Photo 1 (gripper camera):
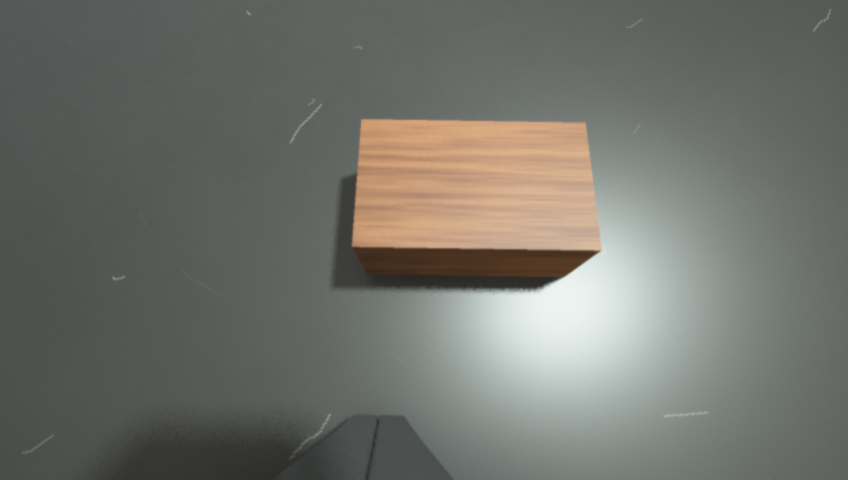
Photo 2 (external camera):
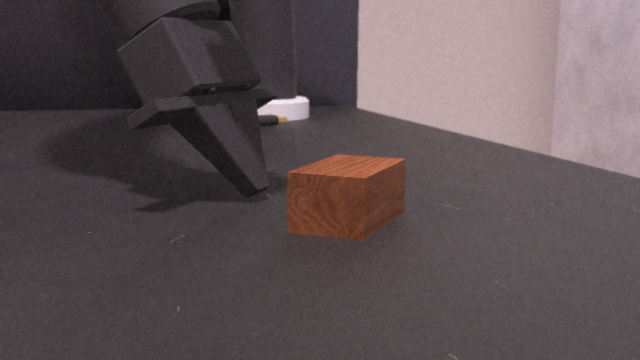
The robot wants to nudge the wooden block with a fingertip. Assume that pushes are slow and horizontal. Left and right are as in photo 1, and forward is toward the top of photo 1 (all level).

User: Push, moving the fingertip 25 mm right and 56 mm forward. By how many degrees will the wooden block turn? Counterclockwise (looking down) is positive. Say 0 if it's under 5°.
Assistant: 0
